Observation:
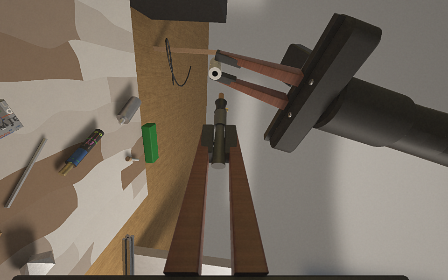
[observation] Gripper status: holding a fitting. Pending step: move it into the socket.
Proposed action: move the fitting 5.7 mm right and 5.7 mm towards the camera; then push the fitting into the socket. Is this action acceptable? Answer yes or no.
No. That move goes the wrong way. Swing the fitting's back end 12.3° towards the camera, pivoting on its tip. Move the fitting 5.7 mm left and 5.7 mm towards the camera. Then slide it straight in.
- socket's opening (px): [214, 73]
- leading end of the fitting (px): [221, 94]
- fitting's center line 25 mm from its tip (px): [220, 119]
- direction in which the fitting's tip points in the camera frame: [0.02, -0.82, 0.57]
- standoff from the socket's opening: 23.6 mm
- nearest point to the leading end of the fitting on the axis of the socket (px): [213, 87]
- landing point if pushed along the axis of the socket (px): [221, 80]
